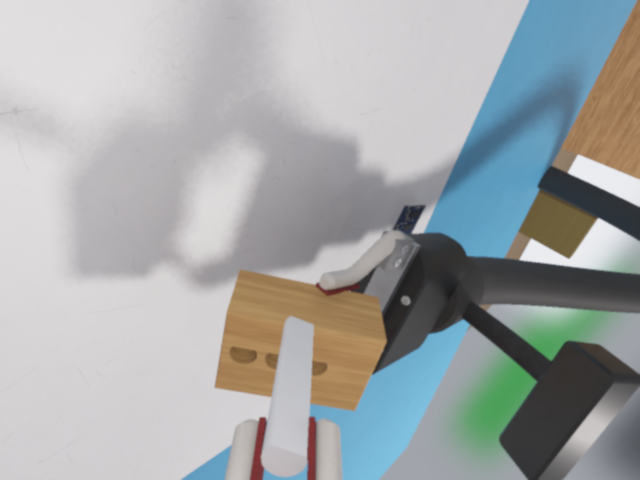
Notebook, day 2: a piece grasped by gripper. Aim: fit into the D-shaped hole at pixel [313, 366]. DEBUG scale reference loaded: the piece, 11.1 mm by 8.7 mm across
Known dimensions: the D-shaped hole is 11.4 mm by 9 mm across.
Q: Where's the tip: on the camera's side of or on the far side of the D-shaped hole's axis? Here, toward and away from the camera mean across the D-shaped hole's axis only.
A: camera's side

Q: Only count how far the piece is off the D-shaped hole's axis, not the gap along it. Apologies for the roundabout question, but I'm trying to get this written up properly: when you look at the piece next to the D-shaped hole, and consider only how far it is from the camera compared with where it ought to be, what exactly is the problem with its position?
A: It's too close to the camera

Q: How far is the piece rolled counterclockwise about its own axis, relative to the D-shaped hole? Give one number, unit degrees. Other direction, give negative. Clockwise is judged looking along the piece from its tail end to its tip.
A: -9.9

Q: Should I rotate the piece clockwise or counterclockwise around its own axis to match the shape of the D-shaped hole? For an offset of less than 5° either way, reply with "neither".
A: counterclockwise

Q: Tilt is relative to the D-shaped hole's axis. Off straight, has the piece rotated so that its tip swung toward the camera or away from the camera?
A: Away from the camera
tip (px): (298, 326)
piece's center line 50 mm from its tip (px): (287, 432)
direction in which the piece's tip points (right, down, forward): [0.01, -0.35, 0.94]
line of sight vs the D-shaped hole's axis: 48.1°
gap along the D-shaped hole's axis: 3.0 mm
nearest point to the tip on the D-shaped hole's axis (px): (313, 372)
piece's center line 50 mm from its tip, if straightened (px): (289, 455)
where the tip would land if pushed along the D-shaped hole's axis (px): (299, 321)
